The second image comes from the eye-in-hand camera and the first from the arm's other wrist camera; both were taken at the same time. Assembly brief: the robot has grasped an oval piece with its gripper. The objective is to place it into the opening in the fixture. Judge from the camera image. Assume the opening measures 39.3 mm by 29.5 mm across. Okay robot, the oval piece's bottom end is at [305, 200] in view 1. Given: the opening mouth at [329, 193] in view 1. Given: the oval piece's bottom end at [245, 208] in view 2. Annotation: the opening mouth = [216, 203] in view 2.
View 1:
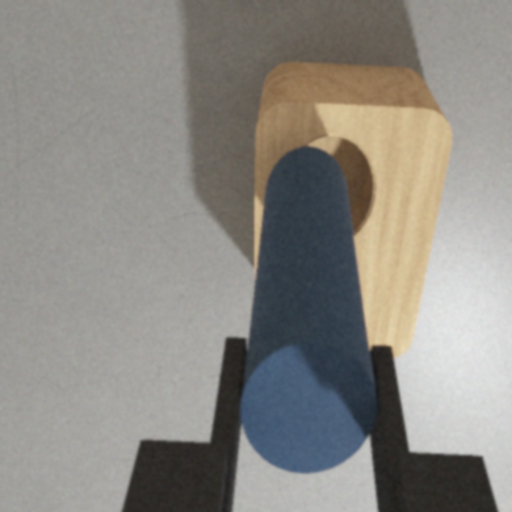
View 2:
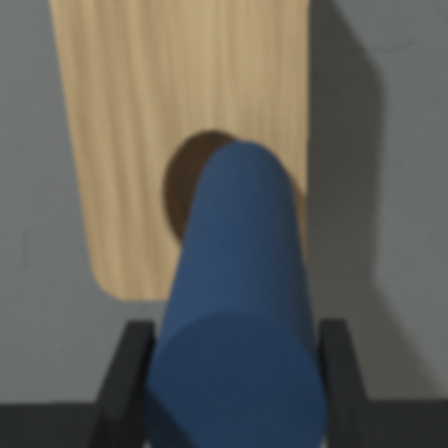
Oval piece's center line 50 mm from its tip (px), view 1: [306, 283]
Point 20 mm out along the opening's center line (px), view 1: [332, 221]
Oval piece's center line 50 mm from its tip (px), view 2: [241, 284]
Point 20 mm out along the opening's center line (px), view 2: [212, 228]
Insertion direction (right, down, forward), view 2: [-0.04, -0.48, 0.88]
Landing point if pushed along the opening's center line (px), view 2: [245, 202]
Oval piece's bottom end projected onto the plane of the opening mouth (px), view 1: [305, 193]
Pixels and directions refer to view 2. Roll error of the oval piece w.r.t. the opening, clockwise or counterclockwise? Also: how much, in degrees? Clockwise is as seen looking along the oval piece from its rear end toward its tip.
Clockwise, 1°
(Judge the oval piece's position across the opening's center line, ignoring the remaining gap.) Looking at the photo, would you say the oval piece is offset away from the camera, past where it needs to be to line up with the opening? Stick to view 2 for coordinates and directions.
No
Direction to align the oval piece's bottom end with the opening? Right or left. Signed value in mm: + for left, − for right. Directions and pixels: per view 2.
8
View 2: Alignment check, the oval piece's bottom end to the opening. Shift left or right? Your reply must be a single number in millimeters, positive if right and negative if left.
-8
